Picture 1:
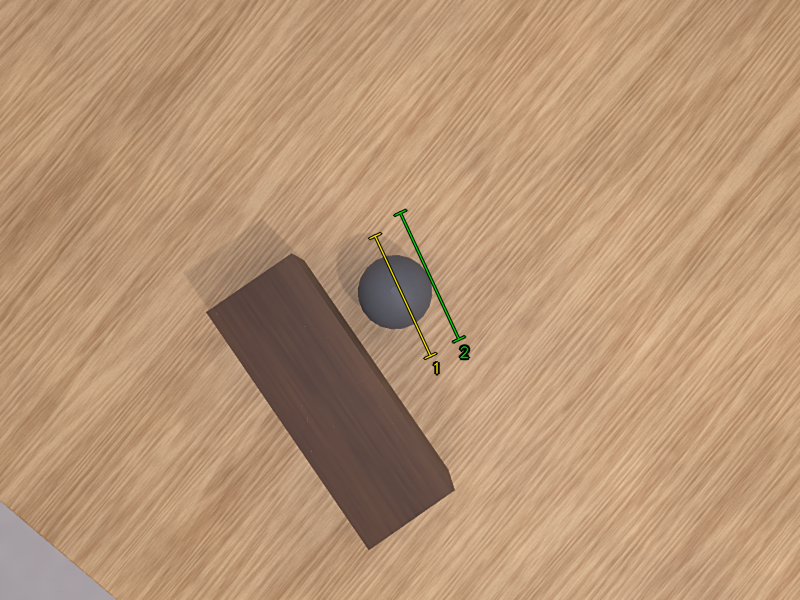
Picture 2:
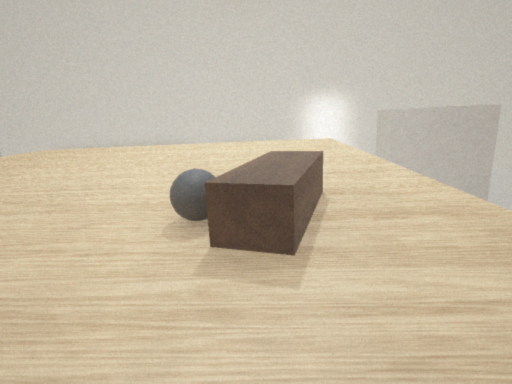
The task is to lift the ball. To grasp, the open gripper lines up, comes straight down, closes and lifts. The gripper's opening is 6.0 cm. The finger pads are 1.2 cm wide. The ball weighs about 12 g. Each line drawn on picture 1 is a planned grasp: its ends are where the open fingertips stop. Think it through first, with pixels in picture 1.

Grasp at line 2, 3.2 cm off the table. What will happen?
Open fingertips: (400, 212) and (458, 339)
Way in: clear.
Between the pads: nothing. They close 0.2 cm short of it.
Answer: The fingers miss it, and close on air.
